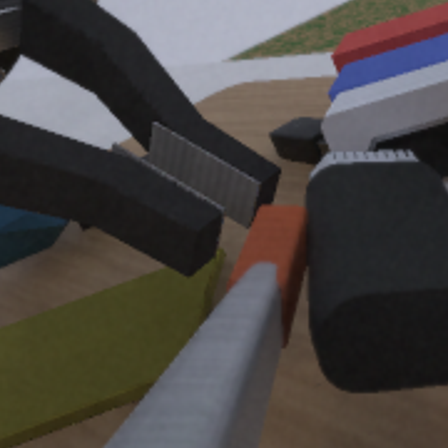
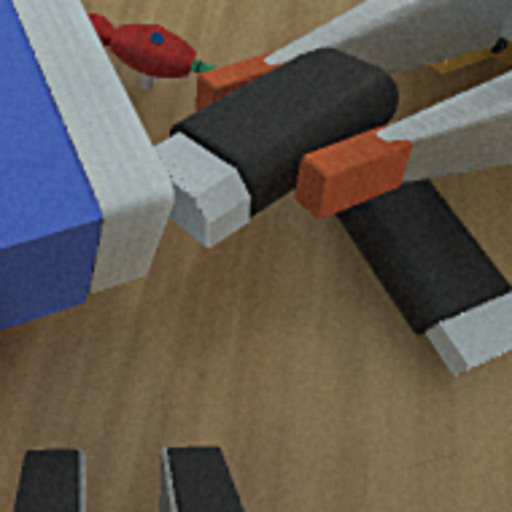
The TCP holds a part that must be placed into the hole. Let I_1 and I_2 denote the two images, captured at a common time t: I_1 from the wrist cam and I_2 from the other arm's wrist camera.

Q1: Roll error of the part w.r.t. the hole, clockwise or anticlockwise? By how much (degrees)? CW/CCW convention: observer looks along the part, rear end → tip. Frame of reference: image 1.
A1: 21.1 degrees clockwise
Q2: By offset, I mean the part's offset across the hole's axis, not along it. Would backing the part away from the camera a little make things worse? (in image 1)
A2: Yes
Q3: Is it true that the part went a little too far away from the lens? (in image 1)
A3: Yes
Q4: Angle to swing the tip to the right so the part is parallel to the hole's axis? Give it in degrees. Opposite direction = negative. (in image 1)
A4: 12.8
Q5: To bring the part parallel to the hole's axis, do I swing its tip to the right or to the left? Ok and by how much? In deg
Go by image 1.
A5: 12.8 degrees right
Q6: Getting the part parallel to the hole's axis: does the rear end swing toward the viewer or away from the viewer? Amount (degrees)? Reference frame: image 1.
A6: 7.5 degrees away
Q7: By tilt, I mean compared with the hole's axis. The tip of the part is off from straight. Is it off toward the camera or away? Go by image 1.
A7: away
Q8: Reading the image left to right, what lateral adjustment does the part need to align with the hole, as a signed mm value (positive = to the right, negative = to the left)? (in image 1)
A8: +9 mm
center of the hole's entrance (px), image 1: (424, 156)
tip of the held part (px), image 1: (369, 176)
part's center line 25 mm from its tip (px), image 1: (386, 239)
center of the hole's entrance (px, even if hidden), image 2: (127, 156)
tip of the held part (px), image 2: (166, 196)
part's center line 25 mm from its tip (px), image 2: (265, 136)
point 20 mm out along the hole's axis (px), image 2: (221, 130)
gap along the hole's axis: 3 mm
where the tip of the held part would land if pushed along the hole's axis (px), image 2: (149, 201)
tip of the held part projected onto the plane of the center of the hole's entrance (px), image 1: (371, 169)
